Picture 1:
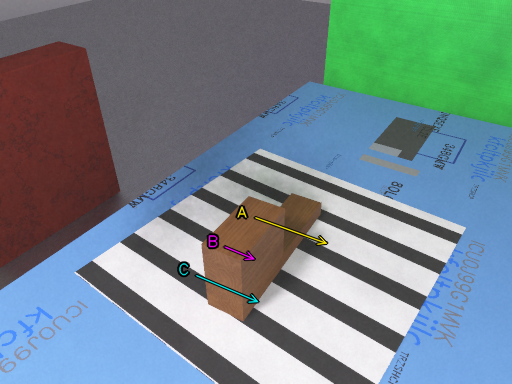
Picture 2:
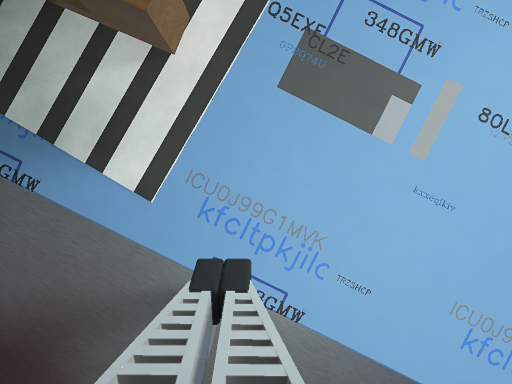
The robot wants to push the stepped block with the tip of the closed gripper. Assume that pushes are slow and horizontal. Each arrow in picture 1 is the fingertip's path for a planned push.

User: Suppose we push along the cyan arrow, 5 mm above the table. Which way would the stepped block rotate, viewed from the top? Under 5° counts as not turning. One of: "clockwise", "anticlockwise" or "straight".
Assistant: anticlockwise
